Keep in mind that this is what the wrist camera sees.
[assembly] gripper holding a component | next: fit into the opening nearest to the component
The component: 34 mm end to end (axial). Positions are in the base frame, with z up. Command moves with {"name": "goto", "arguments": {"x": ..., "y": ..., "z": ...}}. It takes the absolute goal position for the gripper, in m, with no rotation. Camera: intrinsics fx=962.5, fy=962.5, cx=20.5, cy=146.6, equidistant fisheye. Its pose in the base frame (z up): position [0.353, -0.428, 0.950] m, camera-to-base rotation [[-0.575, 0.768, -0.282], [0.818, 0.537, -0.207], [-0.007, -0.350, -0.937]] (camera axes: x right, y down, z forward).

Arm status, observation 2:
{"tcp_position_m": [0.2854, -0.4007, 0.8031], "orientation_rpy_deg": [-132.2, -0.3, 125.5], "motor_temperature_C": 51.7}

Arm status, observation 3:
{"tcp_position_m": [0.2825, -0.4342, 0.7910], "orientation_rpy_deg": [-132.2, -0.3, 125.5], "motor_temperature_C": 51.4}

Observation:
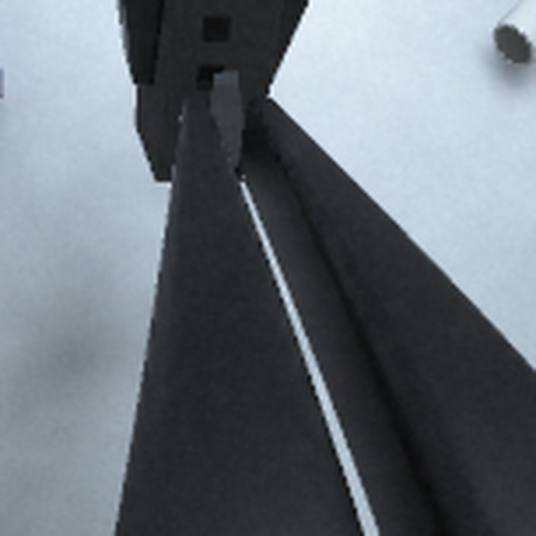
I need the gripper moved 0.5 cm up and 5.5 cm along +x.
{"name": "goto", "arguments": {"x": 0.3375, "y": -0.4342, "z": 0.7960}}
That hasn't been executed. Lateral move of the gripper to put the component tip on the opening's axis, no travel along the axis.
{"name": "goto", "arguments": {"x": 0.2840, "y": -0.4368, "z": 0.7916}}
